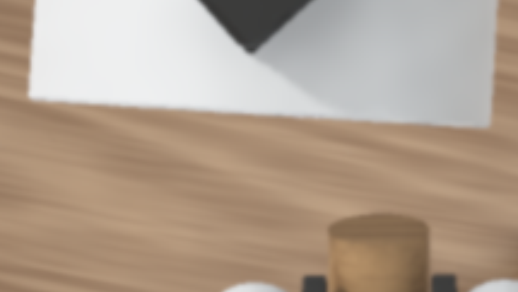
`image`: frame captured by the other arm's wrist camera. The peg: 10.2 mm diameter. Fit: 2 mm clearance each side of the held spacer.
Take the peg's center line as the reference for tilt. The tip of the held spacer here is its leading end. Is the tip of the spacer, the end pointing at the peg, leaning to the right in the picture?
No
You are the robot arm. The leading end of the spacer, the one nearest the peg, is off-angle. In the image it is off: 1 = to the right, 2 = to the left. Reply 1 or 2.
2
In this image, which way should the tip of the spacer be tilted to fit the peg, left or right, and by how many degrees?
Right, 5 degrees
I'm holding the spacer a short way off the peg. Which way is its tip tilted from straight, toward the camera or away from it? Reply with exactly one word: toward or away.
toward
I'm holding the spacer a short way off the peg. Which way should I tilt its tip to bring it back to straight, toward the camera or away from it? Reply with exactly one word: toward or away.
away
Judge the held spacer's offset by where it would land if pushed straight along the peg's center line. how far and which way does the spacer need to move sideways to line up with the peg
11 mm right
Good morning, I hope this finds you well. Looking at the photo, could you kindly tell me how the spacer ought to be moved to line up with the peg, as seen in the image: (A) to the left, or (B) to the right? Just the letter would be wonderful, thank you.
B
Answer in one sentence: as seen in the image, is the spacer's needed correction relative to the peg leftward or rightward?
Its needed correction is rightward.
